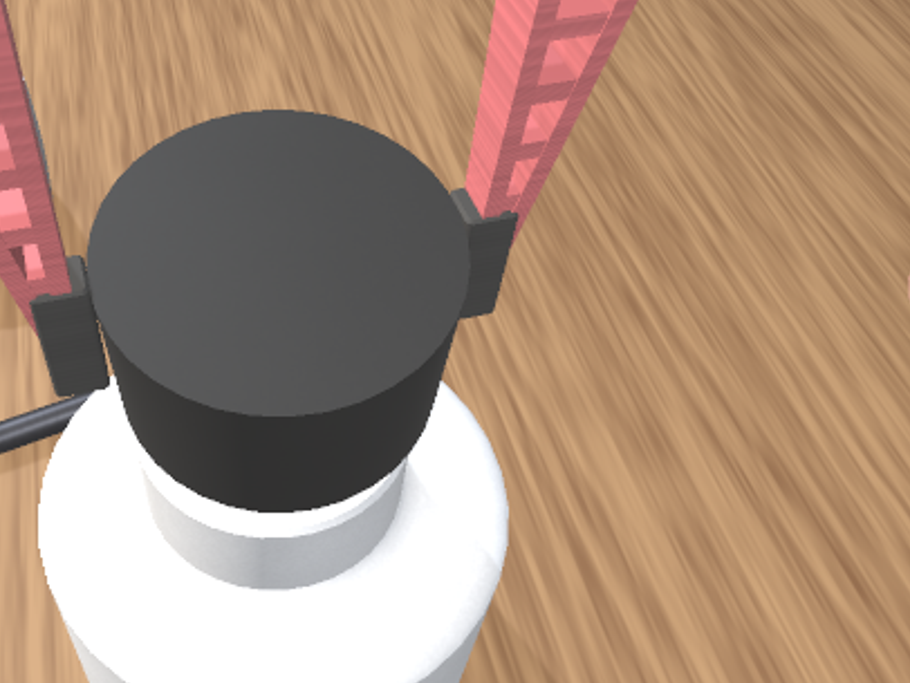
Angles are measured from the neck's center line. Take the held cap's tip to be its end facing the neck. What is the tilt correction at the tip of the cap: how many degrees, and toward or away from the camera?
9° toward the camera

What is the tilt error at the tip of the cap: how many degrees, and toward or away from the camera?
9° away from the camera

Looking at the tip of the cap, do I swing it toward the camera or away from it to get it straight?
Toward

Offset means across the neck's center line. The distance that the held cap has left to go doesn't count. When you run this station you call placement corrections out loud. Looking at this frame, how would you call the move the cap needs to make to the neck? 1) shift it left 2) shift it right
1

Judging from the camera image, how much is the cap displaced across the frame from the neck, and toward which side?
0.9 mm toward the right
